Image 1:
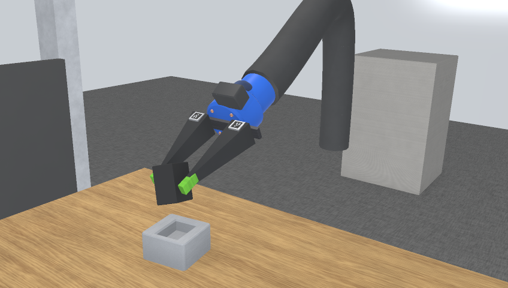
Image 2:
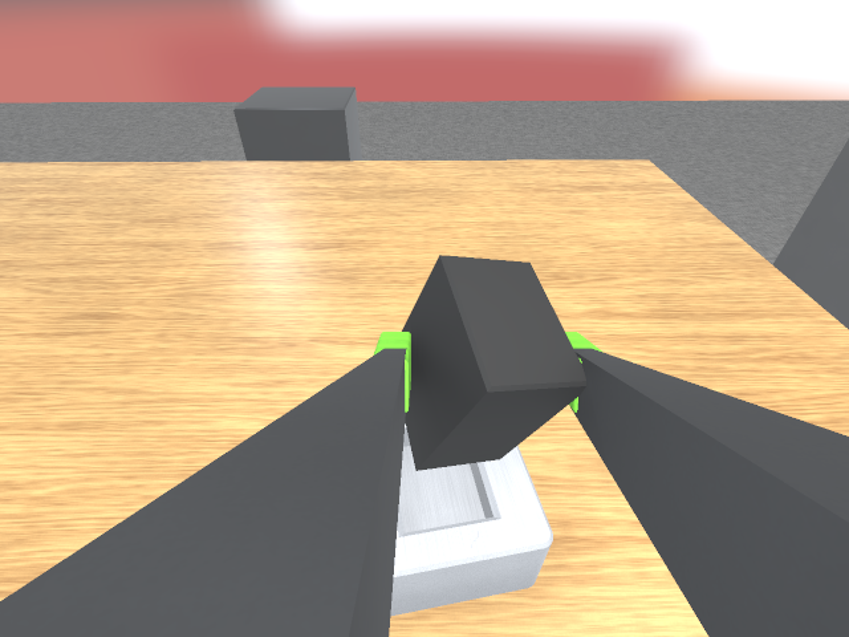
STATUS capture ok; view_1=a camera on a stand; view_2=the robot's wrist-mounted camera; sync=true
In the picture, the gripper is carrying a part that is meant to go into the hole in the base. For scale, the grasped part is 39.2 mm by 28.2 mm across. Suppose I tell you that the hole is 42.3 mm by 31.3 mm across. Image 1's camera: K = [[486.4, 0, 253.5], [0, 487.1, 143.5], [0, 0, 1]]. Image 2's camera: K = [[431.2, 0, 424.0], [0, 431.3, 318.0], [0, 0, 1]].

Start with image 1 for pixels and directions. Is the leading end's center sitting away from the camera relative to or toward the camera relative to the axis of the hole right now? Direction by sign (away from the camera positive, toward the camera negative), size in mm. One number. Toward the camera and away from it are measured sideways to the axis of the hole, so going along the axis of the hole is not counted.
1
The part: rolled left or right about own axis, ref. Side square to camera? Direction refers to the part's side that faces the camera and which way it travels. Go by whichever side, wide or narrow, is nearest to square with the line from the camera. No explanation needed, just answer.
Left
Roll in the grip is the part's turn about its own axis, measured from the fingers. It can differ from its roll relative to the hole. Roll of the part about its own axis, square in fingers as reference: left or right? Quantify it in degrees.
Right, 14.1°
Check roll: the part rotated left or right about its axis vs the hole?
Right
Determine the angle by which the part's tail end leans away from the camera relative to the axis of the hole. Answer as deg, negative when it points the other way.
21.2
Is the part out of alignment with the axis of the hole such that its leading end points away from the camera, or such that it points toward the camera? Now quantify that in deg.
Toward, 21.2°
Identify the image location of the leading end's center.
(175, 202)
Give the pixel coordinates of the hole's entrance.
(176, 228)
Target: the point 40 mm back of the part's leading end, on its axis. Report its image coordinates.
(171, 170)
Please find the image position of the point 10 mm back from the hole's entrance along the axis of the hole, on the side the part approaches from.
(176, 221)
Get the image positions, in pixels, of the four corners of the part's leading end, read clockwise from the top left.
(158, 205), (174, 201), (192, 199), (177, 203)
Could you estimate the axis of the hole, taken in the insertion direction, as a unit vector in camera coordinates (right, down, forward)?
[-0.02, 0.95, 0.30]
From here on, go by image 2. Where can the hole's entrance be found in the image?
(437, 466)
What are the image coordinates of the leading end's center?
(442, 406)
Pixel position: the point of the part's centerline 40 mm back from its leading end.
(498, 334)
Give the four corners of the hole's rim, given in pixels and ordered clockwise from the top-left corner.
(389, 426), (464, 416), (494, 514), (404, 530)
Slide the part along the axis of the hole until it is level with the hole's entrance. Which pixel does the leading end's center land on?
(439, 467)
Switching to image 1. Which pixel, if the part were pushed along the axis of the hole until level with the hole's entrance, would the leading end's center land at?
(176, 228)
